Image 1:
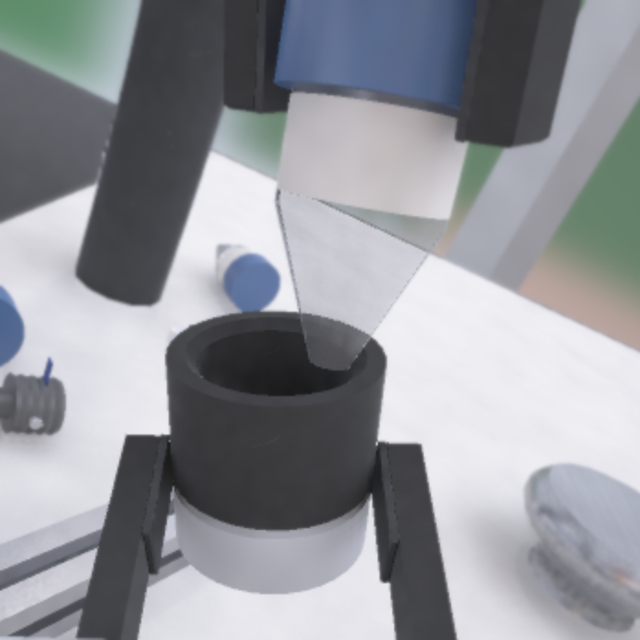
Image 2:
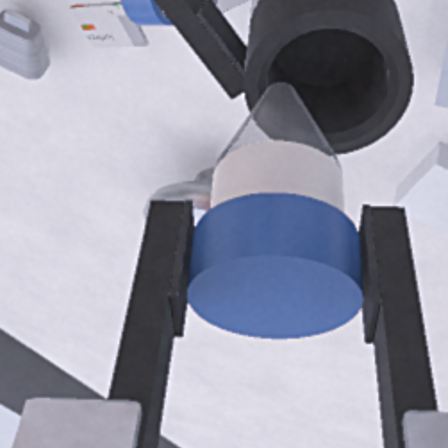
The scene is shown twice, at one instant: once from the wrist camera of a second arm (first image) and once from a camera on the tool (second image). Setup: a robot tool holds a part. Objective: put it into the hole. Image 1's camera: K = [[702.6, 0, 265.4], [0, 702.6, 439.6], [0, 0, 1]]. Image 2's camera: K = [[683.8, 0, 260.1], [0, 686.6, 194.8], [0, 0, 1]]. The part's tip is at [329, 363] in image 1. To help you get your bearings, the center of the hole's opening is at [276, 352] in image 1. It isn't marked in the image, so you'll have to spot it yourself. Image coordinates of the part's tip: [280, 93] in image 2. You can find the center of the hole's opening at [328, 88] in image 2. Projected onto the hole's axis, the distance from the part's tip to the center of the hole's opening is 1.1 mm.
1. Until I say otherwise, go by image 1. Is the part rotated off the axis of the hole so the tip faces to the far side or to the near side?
Near side
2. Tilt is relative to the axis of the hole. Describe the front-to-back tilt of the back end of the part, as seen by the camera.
Leaning away from the camera
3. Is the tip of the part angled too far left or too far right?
Too far left
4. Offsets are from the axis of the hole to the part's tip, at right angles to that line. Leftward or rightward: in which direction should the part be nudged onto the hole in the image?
Leftward
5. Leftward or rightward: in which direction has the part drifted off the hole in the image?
Rightward
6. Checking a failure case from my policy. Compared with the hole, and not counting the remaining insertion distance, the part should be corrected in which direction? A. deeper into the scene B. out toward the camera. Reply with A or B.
A
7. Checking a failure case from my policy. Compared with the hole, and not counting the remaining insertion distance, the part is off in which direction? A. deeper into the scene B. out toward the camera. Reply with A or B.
B
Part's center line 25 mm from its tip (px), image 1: [359, 214]
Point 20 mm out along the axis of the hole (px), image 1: [279, 242]
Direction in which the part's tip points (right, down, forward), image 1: [-0.16, 0.91, 0.38]
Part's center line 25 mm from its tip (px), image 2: [278, 176]
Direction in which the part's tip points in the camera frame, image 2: [0.04, -0.80, 0.59]
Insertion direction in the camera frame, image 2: [0.04, -0.66, 0.75]
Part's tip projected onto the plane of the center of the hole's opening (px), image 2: [280, 90]
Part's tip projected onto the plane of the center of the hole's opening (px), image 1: [328, 369]
